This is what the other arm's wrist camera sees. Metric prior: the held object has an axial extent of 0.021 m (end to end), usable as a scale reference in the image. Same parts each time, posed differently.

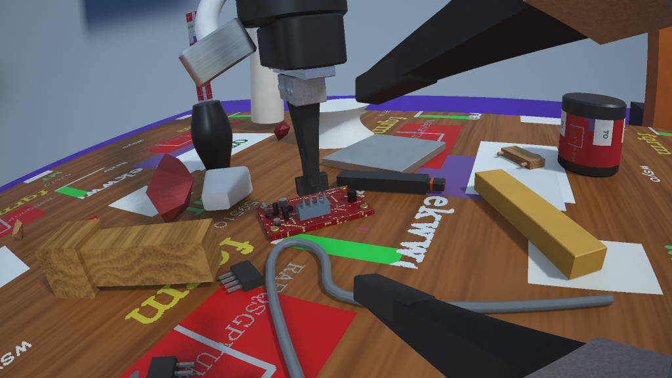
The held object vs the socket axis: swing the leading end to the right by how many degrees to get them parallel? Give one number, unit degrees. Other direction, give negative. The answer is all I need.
0
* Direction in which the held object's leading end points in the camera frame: [0.09, 0.92, 0.38]

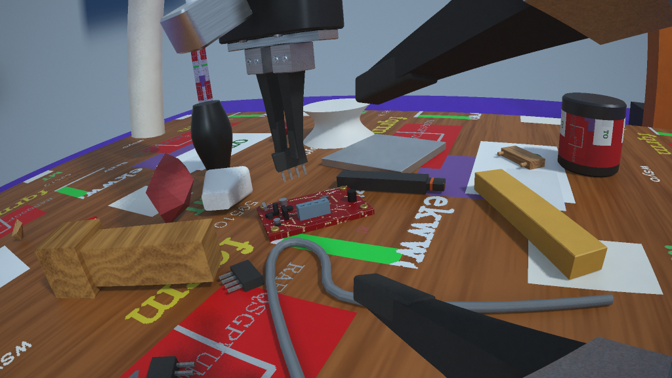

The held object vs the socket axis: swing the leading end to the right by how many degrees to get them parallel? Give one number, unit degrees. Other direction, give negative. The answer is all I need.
-7
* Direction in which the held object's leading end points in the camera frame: [0.22, 0.89, 0.39]

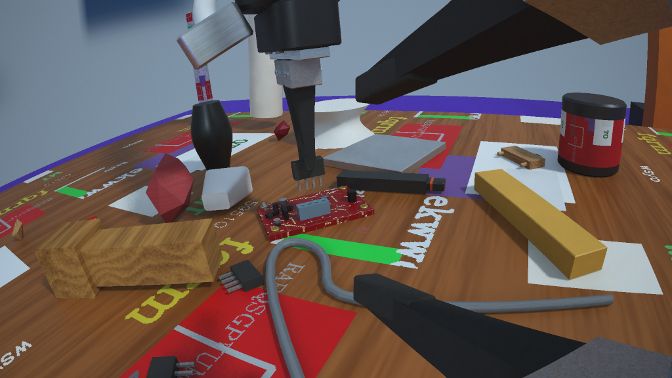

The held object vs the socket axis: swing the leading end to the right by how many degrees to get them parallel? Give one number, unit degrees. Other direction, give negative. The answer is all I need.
0
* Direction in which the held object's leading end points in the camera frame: [0.09, 0.92, 0.38]

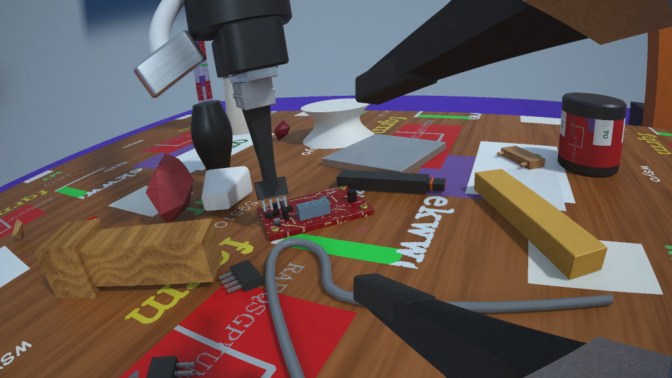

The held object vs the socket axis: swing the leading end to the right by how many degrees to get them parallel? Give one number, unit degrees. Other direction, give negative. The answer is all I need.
-3
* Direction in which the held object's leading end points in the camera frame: [0.19, 0.98, 0.09]

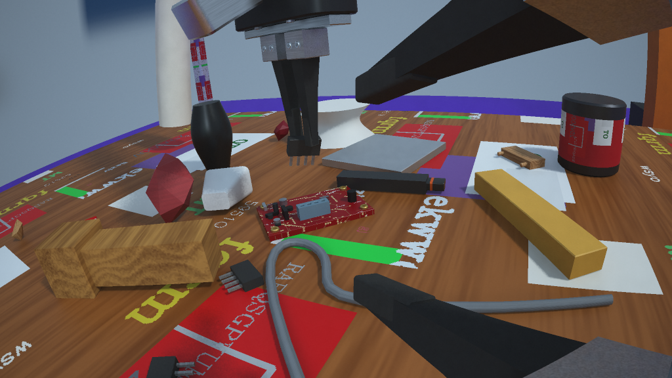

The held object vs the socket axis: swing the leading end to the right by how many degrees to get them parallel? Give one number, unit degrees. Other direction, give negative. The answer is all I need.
12
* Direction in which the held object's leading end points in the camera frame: [-0.15, 0.84, 0.53]

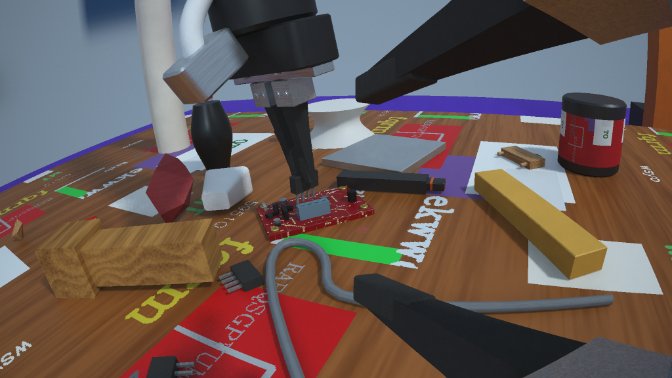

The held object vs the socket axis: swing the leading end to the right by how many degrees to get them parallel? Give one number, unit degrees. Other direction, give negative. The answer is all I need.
4
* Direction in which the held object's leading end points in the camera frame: [0.02, 0.92, 0.40]

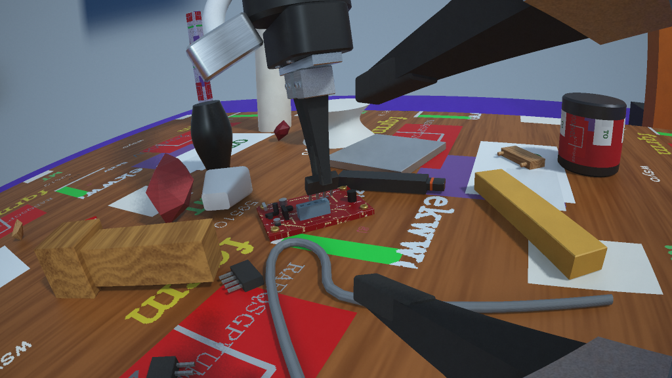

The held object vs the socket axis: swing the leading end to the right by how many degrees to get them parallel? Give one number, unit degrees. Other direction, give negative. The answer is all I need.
7
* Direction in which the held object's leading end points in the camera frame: [-0.08, 0.68, 0.73]

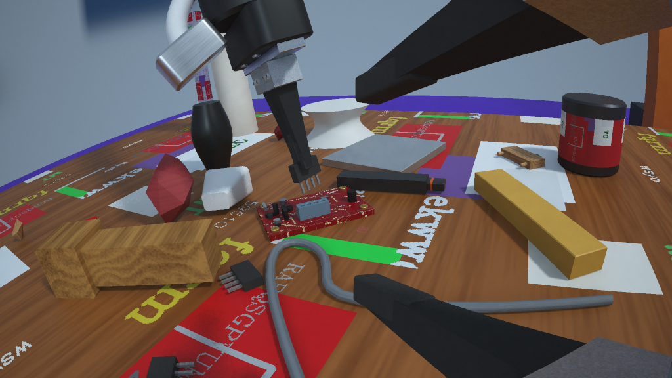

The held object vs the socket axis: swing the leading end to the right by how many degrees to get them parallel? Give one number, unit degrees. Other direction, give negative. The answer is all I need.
-11
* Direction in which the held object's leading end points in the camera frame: [0.29, 0.92, 0.28]
